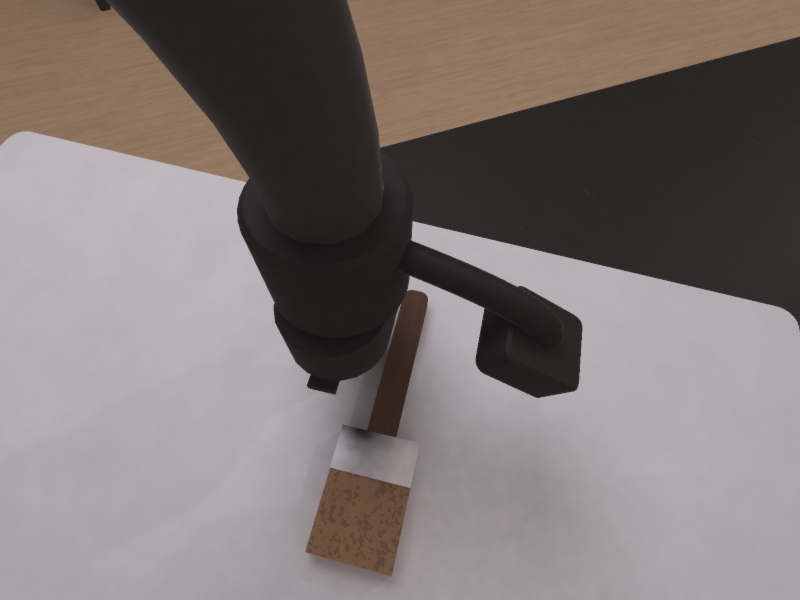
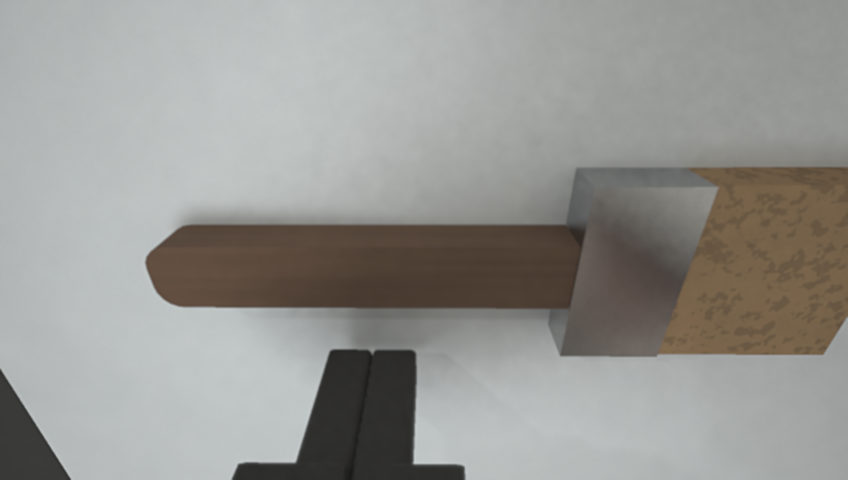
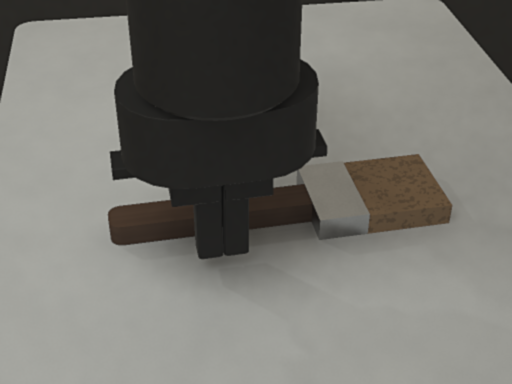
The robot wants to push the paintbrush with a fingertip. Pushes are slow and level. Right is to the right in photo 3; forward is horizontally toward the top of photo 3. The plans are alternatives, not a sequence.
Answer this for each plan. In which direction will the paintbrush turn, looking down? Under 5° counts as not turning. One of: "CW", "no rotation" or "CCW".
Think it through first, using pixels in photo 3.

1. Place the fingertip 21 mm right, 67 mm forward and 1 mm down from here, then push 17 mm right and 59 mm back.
Center of mass: (310, 202)
Path: (263, 173) to (299, 241)
Looking along the push, its line passes 17 mm right of the center of mass.
Pushing on the right turns it counterclockwise.
Answer: CCW

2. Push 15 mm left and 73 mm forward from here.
Center of mass: (310, 202)
Path: (222, 250) to (200, 165)
Looking along the push, its line passes 53 mm left of the center of mass.
Pushing on the left turns it clockwise.
Answer: CW

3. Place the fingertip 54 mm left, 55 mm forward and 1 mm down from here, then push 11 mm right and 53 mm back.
Center of mass: (310, 202)
Path: (125, 185) to (133, 248)
Looking along the push, its line passes 96 mm right of the center of mass.
Pushing on the right turns it counterclockwise.
Answer: CCW

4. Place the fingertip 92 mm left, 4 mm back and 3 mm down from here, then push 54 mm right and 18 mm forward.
Center of mass: (310, 202)
Path: (33, 261) to (147, 237)
The line of the push goes through the center of mass.
That leaves almost no lever to turn it.
Answer: no rotation

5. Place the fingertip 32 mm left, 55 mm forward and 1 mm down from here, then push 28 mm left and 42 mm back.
Center of mass: (310, 202)
Path: (167, 185) to (104, 234)
Looking along the push, its line passes 72 mm right of the center of mass.
Pushing on the right turns it counterclockwise.
Answer: CCW
